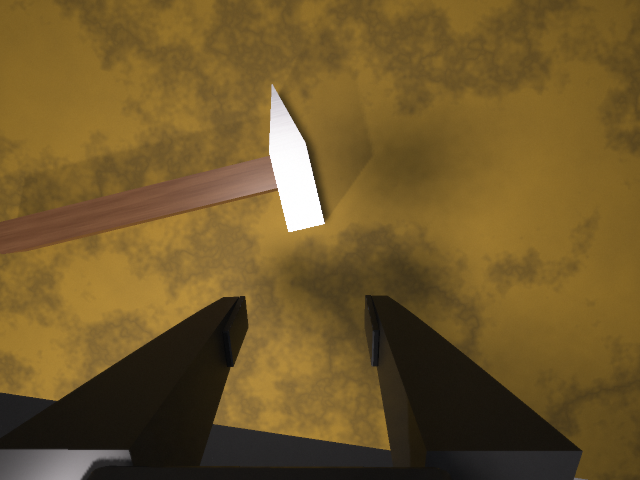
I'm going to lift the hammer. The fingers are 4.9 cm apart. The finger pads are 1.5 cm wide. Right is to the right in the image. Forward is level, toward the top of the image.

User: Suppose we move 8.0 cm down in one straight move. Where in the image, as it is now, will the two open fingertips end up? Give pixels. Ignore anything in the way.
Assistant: (276, 276) and (351, 275)

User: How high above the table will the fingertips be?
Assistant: 2.9 cm

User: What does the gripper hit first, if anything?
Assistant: Nothing

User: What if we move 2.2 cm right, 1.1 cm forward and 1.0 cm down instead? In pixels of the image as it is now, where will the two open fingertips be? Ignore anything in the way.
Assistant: (300, 280) and (411, 279)

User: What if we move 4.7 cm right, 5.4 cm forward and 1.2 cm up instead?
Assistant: (362, 178) and (497, 176)

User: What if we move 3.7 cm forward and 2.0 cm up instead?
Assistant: (232, 223) and (371, 221)

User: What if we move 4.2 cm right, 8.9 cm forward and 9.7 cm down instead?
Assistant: (339, 143) and (412, 141)
